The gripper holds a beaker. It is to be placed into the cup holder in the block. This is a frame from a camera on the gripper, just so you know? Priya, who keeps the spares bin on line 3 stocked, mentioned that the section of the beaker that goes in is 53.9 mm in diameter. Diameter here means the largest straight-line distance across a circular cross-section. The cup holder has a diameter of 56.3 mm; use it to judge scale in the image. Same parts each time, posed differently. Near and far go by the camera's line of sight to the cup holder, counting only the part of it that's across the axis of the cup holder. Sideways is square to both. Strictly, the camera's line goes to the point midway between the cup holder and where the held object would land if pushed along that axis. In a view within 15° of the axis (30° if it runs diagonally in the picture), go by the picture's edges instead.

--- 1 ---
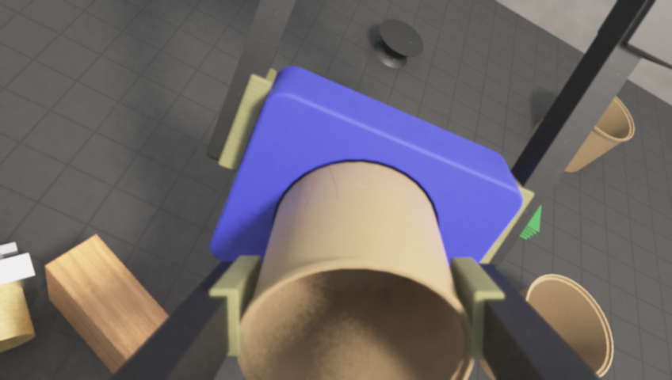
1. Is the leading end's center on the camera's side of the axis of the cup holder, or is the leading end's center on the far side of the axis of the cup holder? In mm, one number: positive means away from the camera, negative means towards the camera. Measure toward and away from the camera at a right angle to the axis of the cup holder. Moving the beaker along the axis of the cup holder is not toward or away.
0.0

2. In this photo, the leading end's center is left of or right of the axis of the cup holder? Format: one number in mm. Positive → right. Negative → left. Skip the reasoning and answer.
0.0

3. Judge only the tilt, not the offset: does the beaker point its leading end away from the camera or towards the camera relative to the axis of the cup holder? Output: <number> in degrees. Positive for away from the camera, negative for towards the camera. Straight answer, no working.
0

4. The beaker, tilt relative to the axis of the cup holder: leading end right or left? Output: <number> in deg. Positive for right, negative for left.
0

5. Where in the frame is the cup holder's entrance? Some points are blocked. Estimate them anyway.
[355, 232]

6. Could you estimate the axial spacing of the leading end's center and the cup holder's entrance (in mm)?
0.1 mm

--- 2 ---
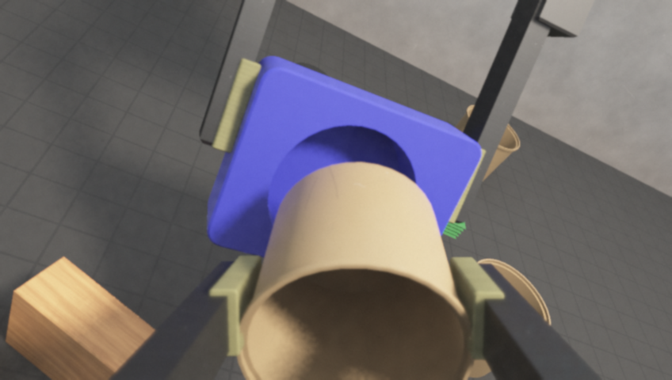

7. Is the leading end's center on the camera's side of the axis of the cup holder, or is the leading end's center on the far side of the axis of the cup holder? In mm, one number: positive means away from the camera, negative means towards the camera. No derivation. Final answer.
2.6

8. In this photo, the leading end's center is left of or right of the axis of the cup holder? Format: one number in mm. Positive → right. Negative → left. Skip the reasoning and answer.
-2.4

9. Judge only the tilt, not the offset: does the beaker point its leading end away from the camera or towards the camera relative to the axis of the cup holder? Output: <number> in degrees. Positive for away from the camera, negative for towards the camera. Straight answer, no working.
-1

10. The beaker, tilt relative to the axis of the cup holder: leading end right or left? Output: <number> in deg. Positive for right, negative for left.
16

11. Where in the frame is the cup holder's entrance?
[344, 198]

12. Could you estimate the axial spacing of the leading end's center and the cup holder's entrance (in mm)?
20.6 mm

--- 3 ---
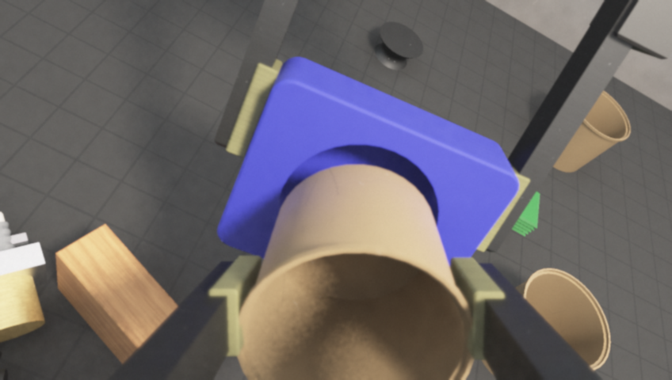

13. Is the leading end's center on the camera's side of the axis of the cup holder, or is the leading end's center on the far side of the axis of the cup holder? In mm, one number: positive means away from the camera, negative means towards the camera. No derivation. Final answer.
2.8

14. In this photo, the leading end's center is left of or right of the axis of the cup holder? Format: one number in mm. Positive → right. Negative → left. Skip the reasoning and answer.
-0.9

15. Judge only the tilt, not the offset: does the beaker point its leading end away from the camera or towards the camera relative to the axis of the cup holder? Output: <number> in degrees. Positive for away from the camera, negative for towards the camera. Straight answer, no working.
4

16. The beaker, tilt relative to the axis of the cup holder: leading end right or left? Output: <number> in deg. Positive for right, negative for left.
0

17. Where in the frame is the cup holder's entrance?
[357, 217]

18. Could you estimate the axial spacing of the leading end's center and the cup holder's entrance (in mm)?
8.1 mm

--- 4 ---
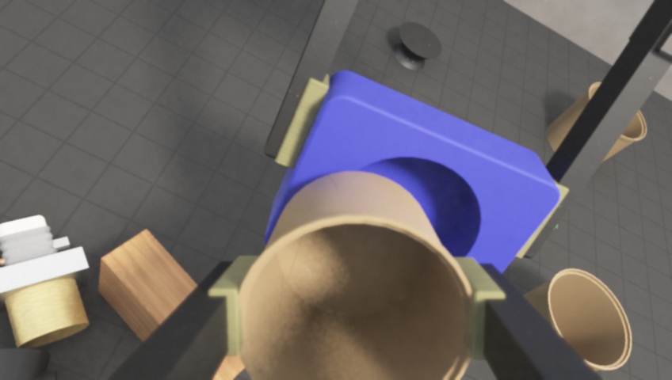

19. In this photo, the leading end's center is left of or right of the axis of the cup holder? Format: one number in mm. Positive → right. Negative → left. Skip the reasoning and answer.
-17.6

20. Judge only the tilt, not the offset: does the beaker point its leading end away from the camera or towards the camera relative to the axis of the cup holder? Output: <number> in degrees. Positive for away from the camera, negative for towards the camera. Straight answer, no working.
15

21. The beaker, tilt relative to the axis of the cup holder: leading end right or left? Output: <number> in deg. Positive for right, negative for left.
-2

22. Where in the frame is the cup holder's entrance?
[401, 225]

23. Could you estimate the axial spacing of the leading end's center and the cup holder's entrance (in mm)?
12.2 mm

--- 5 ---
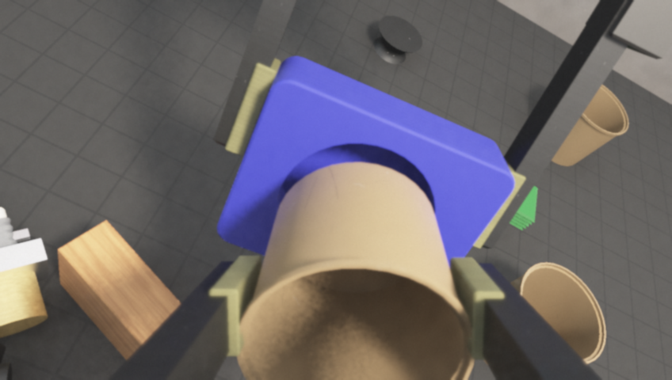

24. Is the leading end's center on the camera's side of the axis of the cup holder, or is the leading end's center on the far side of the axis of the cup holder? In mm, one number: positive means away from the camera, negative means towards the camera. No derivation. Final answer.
0.0

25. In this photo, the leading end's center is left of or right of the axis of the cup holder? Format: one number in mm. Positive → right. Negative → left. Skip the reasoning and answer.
0.0

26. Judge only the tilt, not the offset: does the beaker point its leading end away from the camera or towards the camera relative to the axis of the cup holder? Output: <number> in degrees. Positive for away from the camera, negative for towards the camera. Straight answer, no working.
0

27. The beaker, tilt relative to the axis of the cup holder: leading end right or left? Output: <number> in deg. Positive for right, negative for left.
0

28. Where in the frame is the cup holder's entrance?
[355, 214]

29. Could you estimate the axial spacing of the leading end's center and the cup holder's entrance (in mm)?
10.8 mm

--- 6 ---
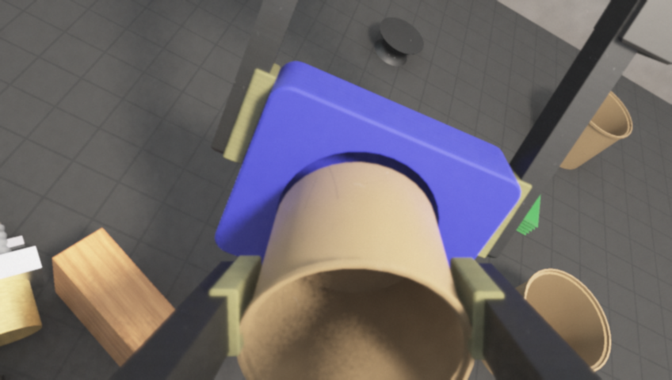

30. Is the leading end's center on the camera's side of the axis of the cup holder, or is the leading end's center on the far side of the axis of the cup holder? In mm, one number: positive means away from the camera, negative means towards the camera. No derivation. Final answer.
0.1

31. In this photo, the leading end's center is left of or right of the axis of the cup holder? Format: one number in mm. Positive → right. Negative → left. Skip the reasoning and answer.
-0.6

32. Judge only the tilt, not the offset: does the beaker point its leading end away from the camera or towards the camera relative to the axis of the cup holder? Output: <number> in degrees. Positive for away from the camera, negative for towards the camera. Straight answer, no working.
0

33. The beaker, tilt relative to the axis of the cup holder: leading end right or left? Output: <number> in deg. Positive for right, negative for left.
0

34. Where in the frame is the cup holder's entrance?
[356, 223]

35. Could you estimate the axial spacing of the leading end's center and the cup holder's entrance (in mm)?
5.0 mm

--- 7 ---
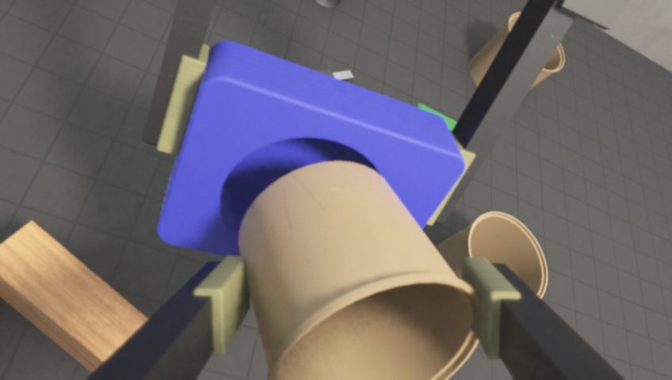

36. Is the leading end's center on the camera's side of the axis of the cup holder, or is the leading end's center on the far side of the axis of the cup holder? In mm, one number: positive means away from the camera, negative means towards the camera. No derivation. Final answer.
3.5

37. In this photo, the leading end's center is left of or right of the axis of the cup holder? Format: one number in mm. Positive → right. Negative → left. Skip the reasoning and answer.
4.5

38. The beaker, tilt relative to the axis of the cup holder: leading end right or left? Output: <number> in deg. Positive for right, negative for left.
-14

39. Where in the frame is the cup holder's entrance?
[304, 206]

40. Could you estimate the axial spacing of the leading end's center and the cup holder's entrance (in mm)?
7.7 mm

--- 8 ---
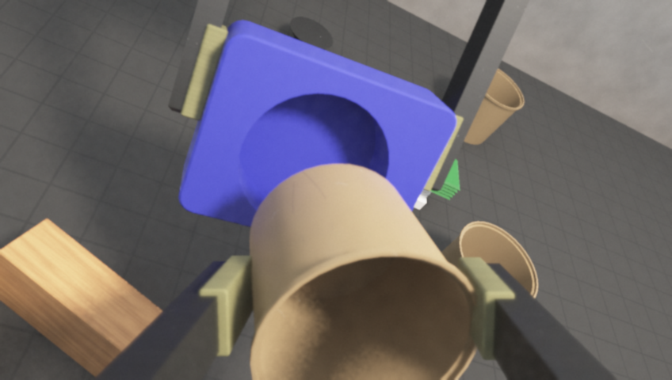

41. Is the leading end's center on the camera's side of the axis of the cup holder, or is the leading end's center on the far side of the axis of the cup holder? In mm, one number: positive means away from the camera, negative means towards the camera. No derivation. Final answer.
12.9

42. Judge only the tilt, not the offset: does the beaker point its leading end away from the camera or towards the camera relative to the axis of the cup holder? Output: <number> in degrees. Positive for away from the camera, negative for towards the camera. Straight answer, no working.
-1

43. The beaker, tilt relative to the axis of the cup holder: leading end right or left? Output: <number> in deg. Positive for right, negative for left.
-1

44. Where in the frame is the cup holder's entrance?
[315, 166]

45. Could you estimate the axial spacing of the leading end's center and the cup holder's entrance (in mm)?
26.8 mm
